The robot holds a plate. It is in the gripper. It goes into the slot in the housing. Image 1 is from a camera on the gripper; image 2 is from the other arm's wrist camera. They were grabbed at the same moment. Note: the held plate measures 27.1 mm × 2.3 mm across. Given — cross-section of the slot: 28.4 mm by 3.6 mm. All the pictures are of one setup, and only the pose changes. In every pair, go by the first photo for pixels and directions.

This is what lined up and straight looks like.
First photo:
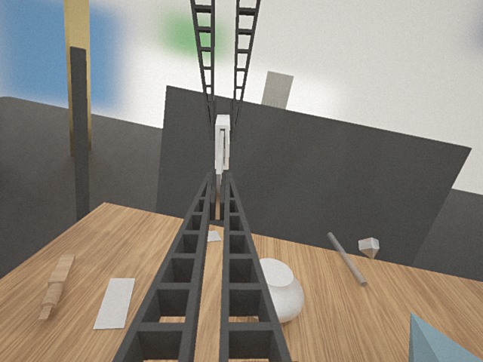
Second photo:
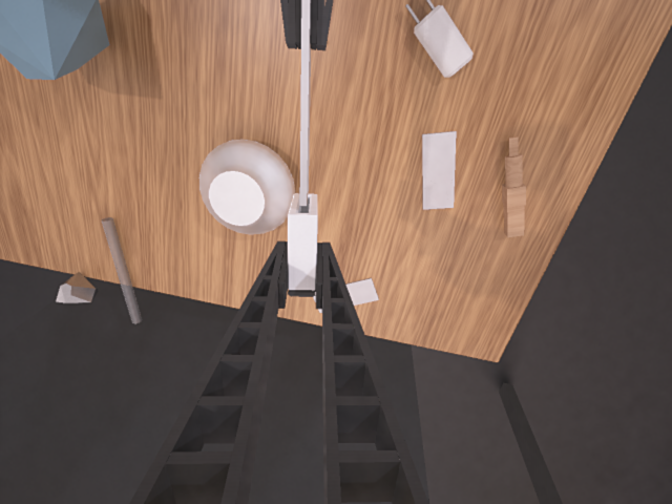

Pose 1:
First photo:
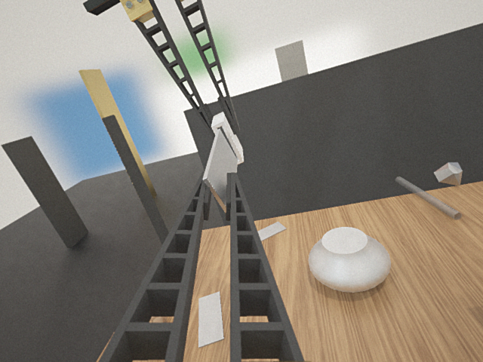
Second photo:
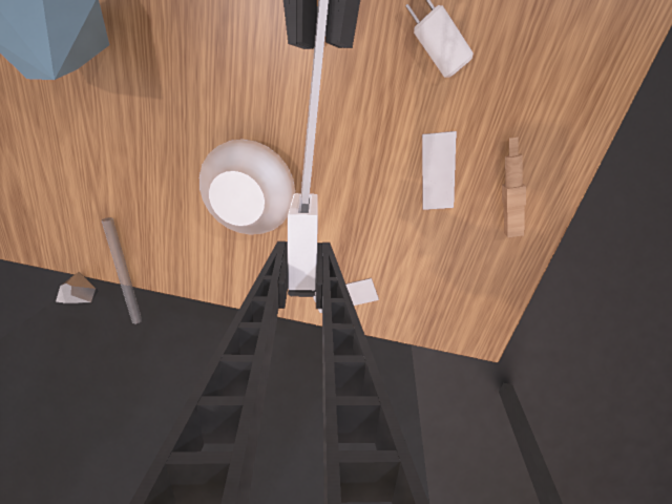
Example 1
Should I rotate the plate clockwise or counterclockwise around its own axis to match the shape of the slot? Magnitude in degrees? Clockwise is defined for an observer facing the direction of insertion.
2° clockwise
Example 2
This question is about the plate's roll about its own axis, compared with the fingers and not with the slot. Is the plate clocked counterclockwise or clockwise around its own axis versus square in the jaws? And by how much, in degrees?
30° counterclockwise
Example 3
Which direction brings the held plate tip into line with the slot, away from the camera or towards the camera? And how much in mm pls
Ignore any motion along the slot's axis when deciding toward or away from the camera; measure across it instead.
1 mm away
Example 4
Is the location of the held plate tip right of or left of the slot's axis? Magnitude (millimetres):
0 mm
